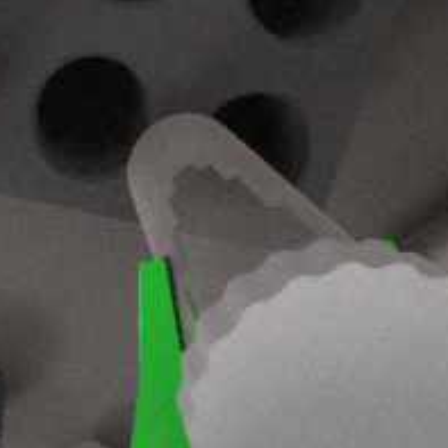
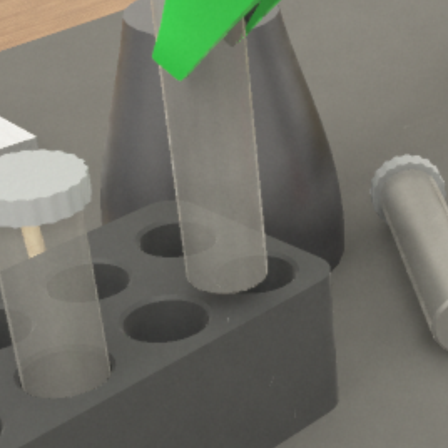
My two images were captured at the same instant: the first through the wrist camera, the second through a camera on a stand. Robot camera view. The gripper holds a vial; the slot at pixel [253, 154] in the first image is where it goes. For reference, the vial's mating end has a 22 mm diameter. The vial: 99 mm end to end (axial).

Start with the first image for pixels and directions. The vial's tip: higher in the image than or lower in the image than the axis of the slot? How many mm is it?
lower, 2.0 mm
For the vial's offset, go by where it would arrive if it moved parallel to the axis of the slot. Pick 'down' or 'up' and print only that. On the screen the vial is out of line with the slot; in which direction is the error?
down
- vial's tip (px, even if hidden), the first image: [183, 171]
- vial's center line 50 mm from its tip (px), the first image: [234, 247]
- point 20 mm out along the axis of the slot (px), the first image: [278, 176]
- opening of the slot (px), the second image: [254, 271]
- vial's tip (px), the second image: [227, 275]
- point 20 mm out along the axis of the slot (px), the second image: [248, 209]
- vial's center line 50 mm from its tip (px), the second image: [208, 106]
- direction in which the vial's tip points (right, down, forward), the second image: [-0.02, 0.84, 0.55]
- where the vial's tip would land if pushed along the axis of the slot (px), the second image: [230, 296]
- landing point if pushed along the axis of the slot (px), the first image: [179, 164]
